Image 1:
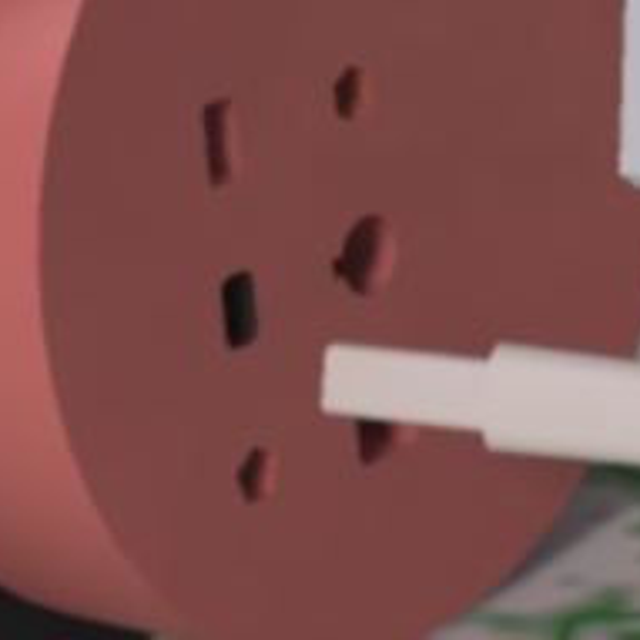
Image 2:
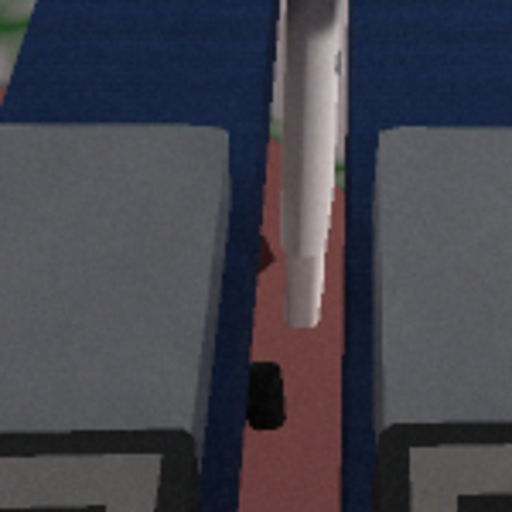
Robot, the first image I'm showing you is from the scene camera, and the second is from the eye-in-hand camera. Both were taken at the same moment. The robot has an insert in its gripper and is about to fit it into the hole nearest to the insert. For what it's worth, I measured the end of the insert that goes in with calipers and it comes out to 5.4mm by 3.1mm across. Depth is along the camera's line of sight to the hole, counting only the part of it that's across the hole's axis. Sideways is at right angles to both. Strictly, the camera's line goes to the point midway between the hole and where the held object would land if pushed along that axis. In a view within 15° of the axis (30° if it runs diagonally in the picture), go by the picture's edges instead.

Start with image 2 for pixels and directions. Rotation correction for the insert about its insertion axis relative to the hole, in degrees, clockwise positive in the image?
-15

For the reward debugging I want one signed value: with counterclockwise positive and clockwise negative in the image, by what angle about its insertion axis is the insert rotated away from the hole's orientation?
-15°

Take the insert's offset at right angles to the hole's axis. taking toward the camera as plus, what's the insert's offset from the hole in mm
-4 mm

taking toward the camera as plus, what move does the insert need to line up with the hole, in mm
+4 mm

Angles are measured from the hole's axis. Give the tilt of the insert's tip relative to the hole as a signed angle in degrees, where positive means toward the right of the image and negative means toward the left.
+14°

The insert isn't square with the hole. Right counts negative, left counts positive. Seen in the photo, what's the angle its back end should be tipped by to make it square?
-14°
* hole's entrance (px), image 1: (239, 310)
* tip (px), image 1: (332, 377)
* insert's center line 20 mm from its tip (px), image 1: (569, 404)
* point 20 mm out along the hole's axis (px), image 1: (432, 339)
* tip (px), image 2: (304, 299)
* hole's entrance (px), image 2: (264, 395)
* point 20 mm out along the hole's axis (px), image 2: (324, 290)
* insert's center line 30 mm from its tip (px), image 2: (311, 89)
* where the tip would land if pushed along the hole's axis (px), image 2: (274, 352)
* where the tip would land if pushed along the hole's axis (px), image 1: (232, 360)

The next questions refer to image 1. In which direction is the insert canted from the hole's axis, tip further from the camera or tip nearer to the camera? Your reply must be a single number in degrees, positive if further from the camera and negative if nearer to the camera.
-14
